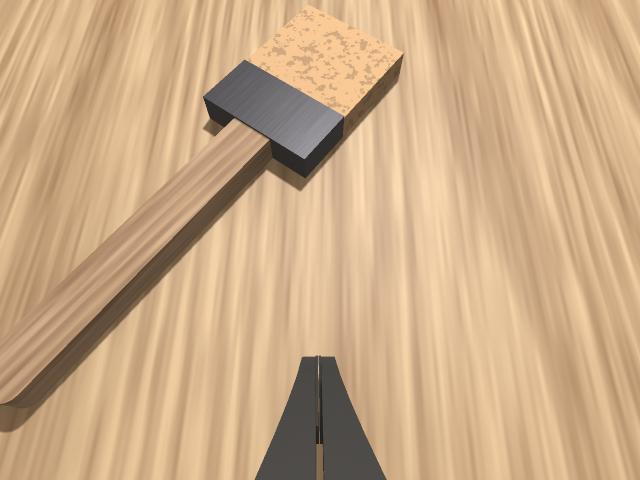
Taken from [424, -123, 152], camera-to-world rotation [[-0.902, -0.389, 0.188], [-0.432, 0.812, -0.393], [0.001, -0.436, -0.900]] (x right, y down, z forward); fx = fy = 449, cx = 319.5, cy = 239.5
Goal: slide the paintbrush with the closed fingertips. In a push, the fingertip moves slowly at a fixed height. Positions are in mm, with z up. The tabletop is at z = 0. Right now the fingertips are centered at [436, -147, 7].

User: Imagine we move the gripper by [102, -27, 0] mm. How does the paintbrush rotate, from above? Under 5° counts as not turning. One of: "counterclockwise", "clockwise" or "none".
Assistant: clockwise

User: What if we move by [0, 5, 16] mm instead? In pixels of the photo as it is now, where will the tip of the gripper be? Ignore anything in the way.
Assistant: [310, 369]

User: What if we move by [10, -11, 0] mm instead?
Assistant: [304, 320]

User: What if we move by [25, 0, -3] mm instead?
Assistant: [249, 332]

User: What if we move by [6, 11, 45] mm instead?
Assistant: [271, 360]
